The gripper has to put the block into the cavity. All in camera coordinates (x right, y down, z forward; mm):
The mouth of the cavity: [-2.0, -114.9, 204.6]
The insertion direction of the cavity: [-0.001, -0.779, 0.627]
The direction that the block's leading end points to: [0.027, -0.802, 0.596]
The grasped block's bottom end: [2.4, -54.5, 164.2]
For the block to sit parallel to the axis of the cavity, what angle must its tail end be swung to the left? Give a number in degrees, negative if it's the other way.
-2
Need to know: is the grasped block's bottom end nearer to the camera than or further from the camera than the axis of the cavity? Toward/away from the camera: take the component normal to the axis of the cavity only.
further
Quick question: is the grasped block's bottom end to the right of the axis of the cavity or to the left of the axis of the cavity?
right
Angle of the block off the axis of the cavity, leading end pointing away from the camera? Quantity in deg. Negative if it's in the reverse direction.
-2
